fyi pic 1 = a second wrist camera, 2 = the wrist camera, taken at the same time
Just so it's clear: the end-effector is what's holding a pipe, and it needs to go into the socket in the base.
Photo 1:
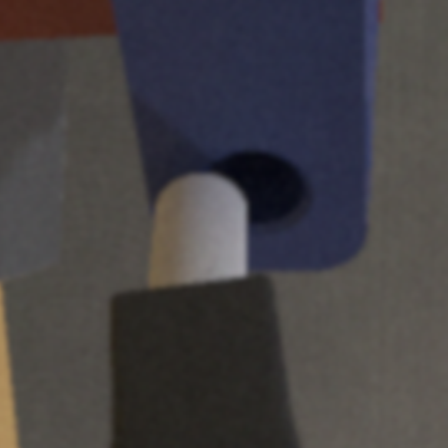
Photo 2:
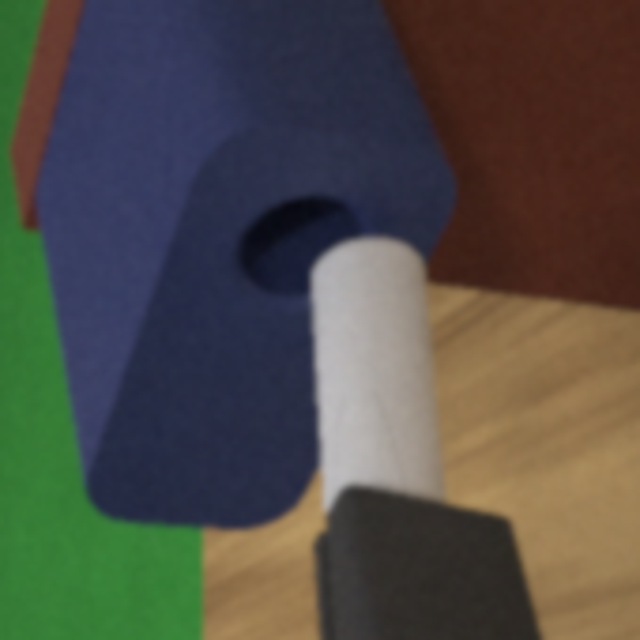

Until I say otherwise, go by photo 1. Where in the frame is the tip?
(200, 212)

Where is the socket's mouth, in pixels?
(252, 194)

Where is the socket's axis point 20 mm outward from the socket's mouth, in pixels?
(235, 331)

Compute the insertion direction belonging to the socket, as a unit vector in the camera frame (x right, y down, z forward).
[0.17, -0.79, 0.59]

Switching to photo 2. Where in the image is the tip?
(368, 276)

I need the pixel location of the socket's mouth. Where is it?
(303, 255)

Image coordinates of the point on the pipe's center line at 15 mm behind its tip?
(378, 417)

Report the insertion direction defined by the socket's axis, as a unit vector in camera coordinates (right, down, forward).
[-0.17, -0.80, 0.57]

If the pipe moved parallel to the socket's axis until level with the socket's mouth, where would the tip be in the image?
(362, 259)

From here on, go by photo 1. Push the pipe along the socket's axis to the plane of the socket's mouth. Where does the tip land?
(202, 198)

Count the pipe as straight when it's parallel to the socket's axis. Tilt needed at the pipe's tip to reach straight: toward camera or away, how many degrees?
Toward, 12.4°

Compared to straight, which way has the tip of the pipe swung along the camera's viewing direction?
Away from the camera

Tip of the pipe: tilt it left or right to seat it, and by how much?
Right by 3.6°

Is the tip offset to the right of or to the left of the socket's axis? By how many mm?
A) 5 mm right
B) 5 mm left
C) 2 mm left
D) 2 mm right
B

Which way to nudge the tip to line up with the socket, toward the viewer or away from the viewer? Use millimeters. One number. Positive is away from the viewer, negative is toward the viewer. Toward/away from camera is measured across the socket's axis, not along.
-1

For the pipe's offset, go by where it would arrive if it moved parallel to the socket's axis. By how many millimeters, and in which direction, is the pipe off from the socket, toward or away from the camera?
1 mm away from the camera
